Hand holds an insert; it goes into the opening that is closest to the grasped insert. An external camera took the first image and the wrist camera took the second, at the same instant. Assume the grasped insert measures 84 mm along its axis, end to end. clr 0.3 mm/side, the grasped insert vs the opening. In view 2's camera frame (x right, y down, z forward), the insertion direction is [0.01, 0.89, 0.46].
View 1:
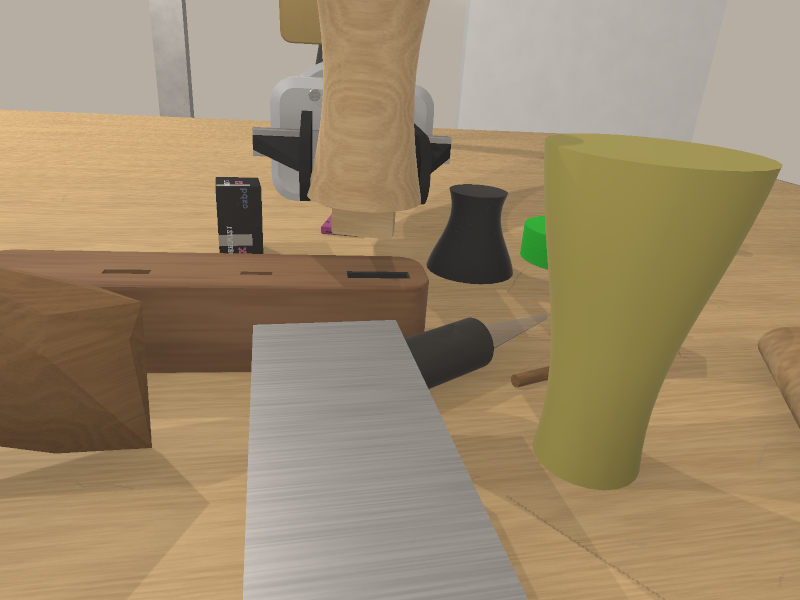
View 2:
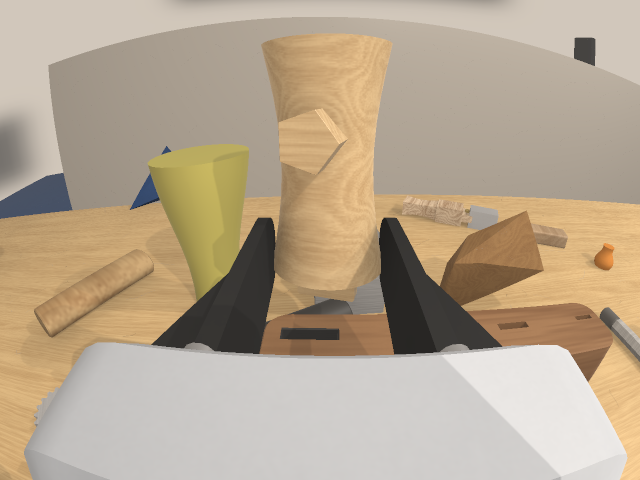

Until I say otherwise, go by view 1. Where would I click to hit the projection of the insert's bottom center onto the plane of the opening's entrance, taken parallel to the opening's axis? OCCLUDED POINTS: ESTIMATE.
(361, 278)

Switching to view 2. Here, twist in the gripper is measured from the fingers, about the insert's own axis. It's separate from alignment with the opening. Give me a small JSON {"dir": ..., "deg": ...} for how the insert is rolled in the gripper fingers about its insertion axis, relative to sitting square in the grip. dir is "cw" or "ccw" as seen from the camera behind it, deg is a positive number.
{"dir": "cw", "deg": 15}

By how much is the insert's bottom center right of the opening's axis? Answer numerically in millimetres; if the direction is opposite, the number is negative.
6.7

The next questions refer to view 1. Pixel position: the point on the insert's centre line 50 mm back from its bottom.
(369, 79)

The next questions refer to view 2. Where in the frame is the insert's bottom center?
(327, 294)

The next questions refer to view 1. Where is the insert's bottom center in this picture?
(362, 234)

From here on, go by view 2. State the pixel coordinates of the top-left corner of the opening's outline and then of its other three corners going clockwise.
(282, 328), (337, 329), (338, 338), (281, 338)

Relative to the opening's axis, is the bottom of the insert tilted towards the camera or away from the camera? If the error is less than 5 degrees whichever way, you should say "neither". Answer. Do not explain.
neither

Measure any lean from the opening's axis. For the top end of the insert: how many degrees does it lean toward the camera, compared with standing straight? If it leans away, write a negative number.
-2°

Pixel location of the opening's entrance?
(309, 333)

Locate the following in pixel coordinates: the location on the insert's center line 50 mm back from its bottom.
(327, 155)

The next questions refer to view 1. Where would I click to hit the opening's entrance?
(378, 274)

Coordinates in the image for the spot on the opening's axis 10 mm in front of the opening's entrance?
(379, 248)

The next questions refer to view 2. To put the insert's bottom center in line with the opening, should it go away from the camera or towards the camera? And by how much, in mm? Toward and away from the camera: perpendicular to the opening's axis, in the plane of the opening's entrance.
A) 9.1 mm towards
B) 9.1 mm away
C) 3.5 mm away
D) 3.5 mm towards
D

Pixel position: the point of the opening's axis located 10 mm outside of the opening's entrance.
(309, 313)

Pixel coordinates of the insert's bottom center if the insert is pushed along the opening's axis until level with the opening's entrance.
(326, 327)

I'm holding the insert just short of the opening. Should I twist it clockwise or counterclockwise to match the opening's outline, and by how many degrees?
Counterclockwise, 15 degrees.

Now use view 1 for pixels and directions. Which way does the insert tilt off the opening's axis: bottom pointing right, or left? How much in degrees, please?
0 degrees
